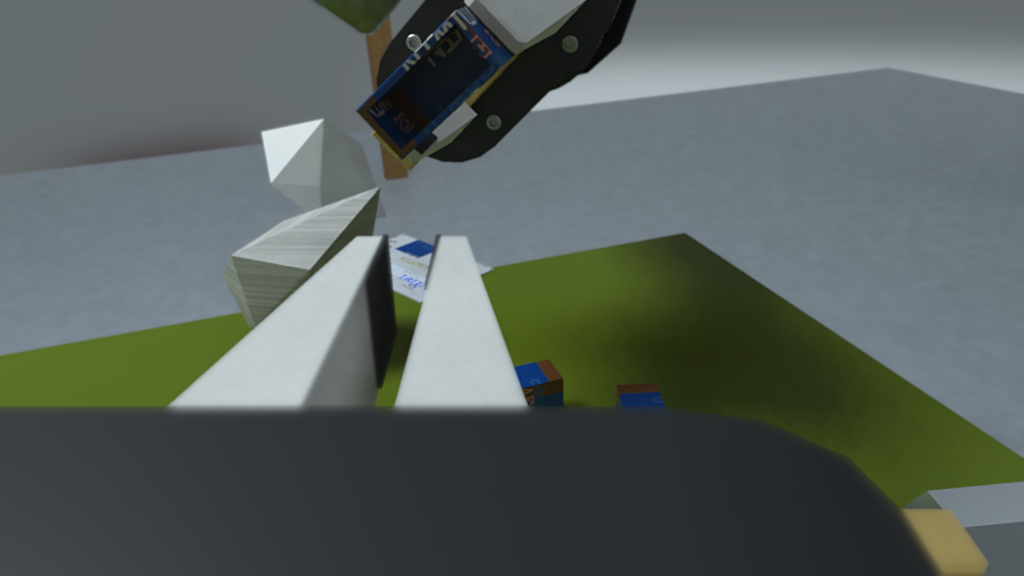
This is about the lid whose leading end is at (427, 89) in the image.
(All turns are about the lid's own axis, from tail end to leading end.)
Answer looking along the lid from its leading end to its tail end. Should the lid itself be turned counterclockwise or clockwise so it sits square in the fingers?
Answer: counterclockwise
